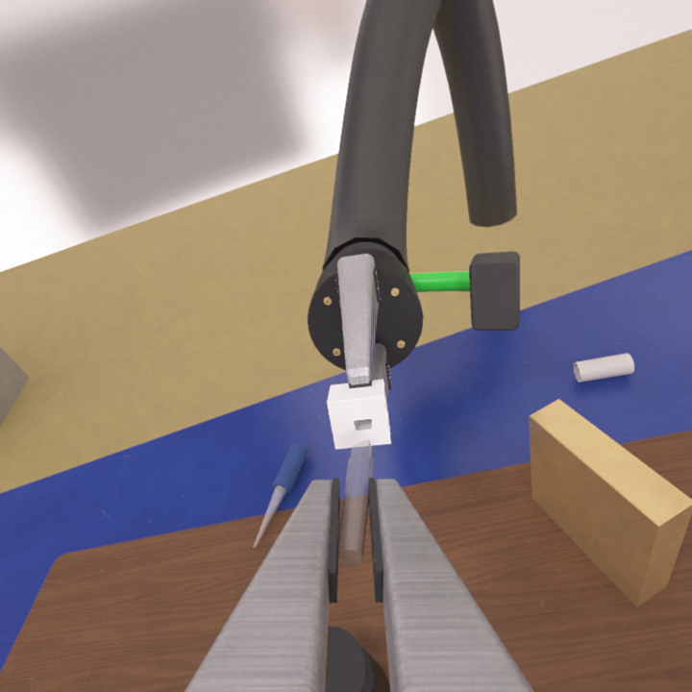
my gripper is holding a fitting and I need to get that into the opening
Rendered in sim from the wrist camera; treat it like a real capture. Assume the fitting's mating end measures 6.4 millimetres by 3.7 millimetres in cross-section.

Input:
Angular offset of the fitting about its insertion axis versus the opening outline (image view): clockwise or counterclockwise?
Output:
counterclockwise
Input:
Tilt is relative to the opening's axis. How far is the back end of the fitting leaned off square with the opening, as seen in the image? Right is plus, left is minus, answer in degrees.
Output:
-3°
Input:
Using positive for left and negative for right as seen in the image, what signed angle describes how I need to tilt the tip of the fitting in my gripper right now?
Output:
3°
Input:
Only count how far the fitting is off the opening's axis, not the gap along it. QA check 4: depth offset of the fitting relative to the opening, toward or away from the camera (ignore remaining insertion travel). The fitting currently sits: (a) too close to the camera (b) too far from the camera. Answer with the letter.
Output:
a
